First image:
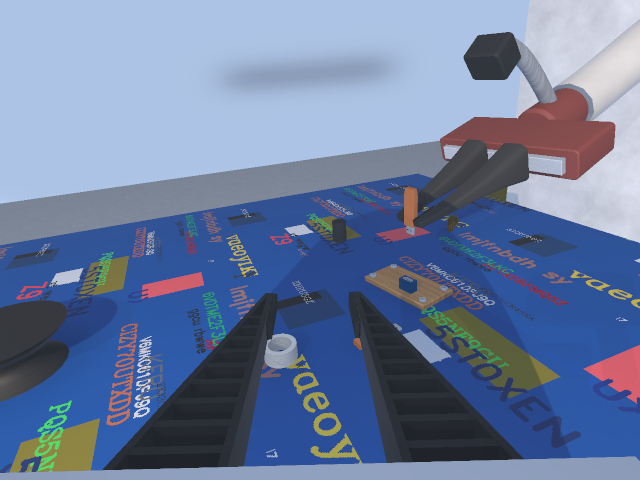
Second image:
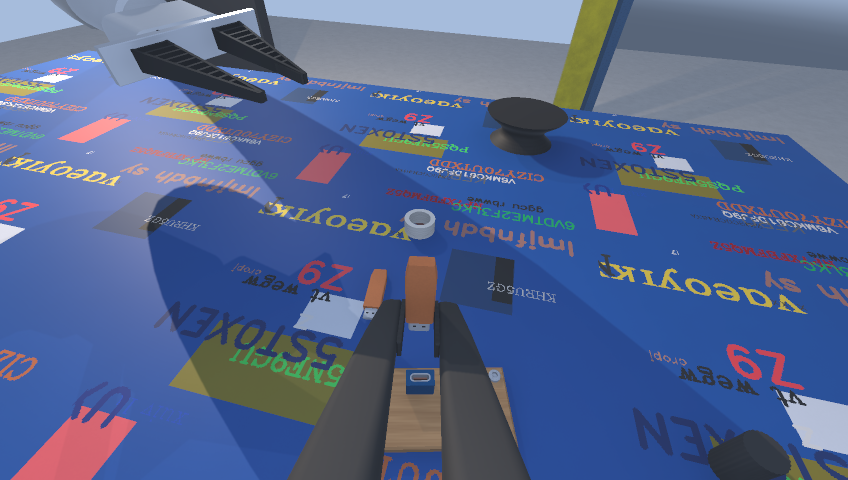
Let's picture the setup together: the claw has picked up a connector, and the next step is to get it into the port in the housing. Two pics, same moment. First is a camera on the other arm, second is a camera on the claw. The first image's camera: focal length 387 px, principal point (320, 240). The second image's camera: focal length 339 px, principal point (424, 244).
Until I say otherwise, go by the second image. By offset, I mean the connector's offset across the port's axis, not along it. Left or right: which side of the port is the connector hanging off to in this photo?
left
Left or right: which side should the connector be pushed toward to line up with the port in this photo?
right
